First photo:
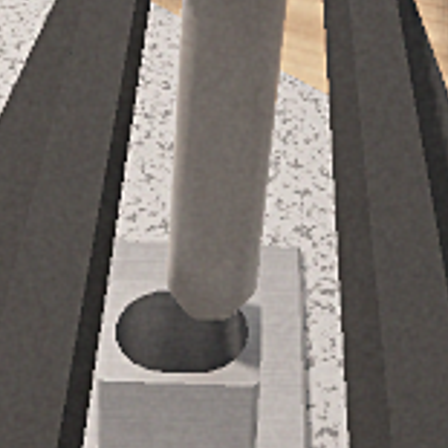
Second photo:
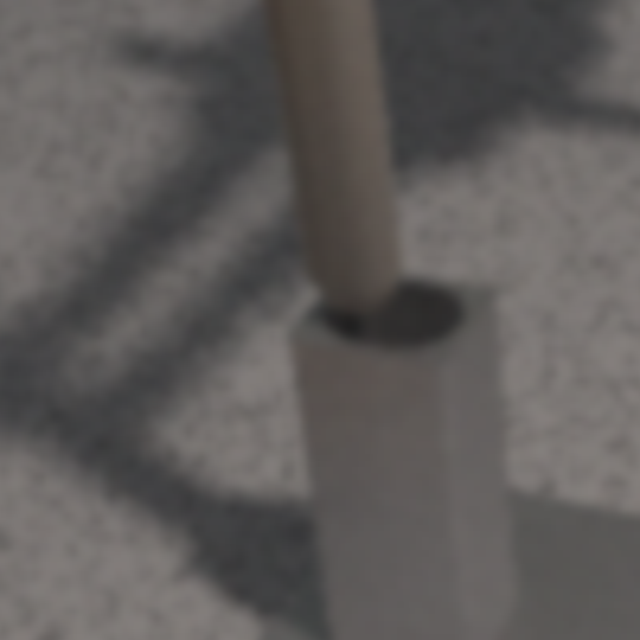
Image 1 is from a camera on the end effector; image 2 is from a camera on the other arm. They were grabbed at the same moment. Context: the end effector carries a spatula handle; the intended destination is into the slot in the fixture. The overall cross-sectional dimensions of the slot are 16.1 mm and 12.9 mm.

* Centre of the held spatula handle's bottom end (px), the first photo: (209, 304)
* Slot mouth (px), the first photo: (182, 330)
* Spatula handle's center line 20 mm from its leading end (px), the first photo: (220, 177)
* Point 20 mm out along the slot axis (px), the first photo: (185, 202)
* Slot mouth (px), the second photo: (393, 313)
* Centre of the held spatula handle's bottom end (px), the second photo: (358, 300)
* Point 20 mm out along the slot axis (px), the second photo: (378, 157)
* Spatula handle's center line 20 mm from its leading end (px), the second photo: (336, 140)
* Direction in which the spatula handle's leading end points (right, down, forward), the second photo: [0.06, 0.84, 0.54]
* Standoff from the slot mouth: 2 mm
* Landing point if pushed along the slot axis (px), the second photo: (360, 317)
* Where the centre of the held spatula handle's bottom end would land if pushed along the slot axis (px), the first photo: (209, 318)

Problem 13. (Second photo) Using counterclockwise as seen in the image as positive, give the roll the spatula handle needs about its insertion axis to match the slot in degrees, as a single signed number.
-3

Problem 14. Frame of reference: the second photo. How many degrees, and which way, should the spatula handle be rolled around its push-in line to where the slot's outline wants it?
3° clockwise.

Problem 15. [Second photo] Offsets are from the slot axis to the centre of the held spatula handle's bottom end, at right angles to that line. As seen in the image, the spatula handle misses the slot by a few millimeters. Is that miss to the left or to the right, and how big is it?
To the left, 4 mm

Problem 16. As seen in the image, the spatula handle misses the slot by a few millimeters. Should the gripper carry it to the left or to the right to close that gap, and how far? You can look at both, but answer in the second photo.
To the right, 4 mm

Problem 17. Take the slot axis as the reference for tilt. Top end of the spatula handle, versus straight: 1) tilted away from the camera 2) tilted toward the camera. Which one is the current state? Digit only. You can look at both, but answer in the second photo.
1

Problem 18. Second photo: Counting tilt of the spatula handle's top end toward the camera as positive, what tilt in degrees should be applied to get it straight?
2°

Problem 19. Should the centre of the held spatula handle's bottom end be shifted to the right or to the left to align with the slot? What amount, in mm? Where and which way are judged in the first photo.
Left, 3 mm
